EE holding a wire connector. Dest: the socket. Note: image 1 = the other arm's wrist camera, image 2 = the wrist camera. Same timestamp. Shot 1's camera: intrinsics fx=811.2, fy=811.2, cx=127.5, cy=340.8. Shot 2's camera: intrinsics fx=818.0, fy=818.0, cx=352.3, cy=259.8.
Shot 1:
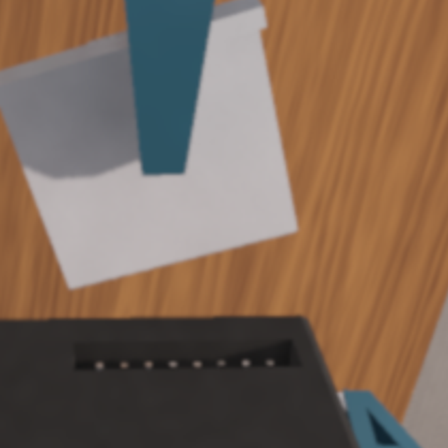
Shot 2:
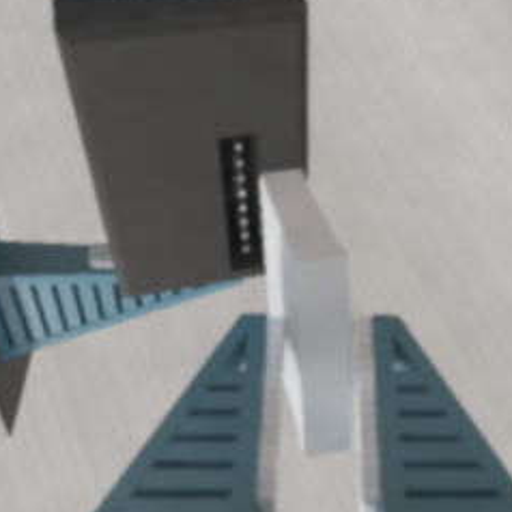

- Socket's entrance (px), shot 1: (185,354)
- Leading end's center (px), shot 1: (180,251)
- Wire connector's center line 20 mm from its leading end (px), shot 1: (133,87)
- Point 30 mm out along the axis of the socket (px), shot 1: (197,111)
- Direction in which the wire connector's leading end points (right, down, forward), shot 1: [0.28, 0.79, 0.54]
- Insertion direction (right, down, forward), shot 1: [0.00, 0.83, 0.55]
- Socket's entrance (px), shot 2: (244,207)
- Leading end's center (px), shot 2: (284,257)
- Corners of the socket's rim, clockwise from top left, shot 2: (217,138), (260,132), (267,266), (230,272)
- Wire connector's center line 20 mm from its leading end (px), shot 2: (315,339)
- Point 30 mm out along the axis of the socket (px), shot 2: (285,367)
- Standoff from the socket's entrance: 12.2 mm
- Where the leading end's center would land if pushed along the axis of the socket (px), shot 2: (268,200)
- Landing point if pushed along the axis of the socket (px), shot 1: (176,337)
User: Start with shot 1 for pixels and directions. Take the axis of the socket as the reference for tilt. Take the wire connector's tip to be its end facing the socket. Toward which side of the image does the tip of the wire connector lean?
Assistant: Right
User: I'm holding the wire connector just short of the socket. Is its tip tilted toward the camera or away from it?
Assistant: Away from the camera.
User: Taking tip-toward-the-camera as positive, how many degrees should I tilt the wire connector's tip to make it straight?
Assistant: 2 degrees
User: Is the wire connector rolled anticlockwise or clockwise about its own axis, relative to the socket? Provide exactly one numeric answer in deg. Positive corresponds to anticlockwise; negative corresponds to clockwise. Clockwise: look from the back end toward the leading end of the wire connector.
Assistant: -1
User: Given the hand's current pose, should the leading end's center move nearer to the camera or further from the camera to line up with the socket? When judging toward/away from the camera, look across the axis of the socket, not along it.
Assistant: Nearer
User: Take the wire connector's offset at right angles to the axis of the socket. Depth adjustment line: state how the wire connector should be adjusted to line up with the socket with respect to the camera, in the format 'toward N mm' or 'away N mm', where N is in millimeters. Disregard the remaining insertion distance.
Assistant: toward 3.6 mm
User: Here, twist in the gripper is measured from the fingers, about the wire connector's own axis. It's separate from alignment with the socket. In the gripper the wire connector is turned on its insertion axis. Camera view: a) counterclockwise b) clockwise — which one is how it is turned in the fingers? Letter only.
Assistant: a
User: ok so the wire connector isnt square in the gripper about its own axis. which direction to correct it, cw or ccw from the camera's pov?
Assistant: cw
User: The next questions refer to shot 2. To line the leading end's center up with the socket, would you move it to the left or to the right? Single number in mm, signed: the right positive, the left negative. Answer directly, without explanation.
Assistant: -3.8
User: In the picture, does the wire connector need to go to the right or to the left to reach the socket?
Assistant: It needs to go to the left.
